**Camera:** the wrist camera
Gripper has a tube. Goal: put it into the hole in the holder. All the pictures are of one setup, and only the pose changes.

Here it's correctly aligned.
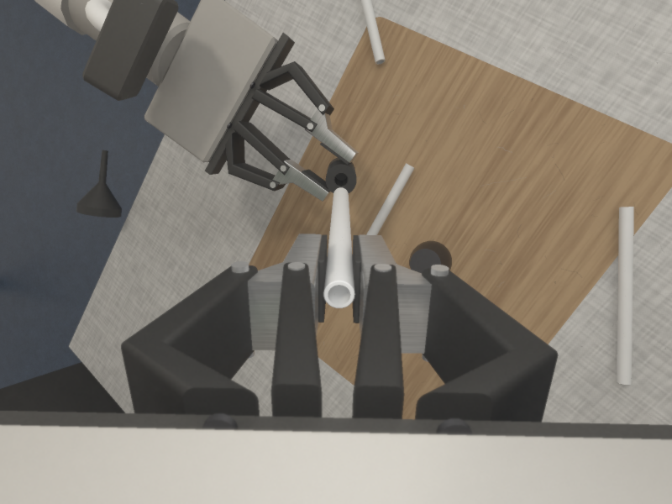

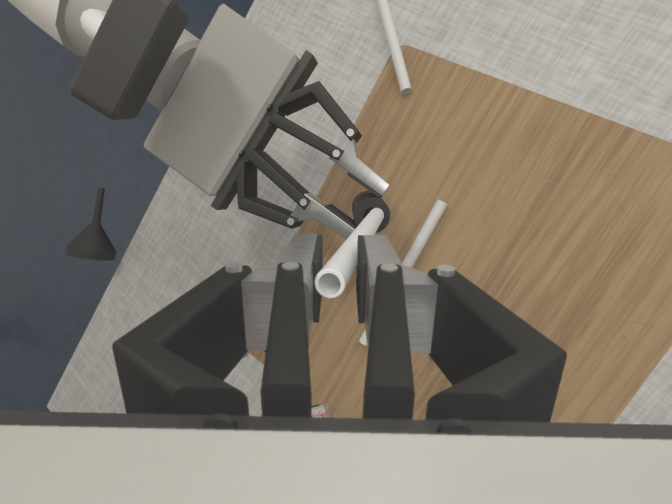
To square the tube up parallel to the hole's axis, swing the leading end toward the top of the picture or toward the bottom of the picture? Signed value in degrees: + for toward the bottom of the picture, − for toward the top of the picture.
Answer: -0.2
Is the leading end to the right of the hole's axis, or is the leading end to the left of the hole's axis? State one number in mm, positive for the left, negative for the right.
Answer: -3

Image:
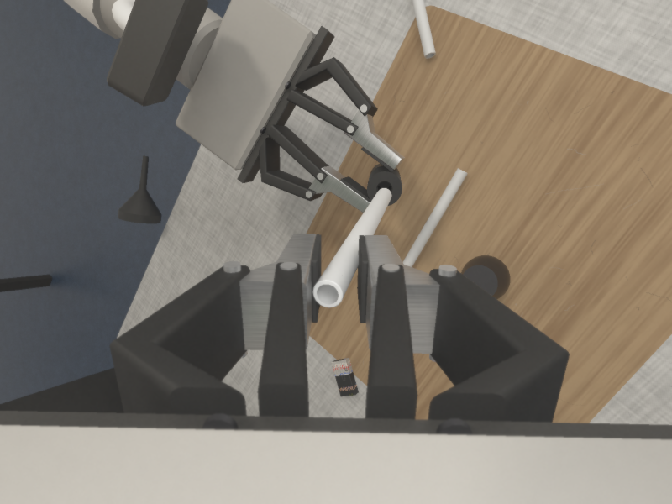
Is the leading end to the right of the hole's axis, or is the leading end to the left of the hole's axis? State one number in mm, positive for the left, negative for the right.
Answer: 0

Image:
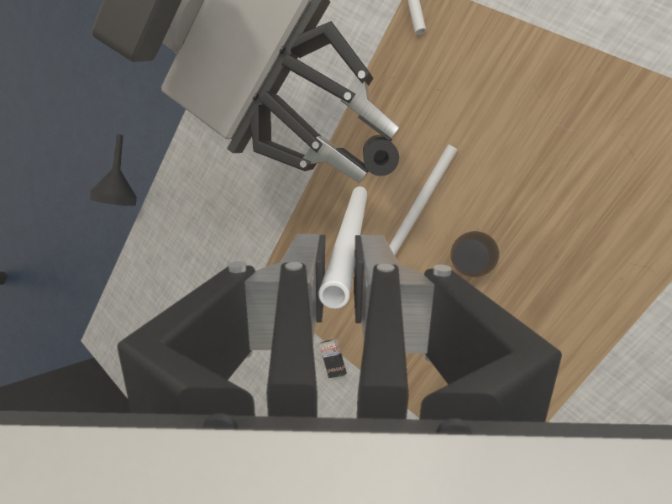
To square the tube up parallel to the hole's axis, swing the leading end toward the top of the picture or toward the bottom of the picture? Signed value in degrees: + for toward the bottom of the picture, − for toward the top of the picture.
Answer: 0.3
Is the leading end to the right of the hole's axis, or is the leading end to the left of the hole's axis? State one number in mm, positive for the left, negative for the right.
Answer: 14

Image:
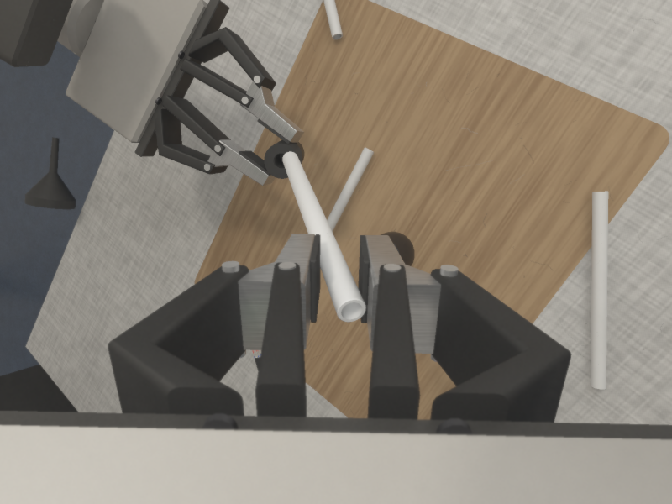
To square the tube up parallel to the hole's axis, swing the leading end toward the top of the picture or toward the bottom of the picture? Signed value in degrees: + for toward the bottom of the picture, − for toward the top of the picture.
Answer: 12.0
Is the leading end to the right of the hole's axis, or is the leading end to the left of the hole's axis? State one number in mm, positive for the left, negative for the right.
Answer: -10
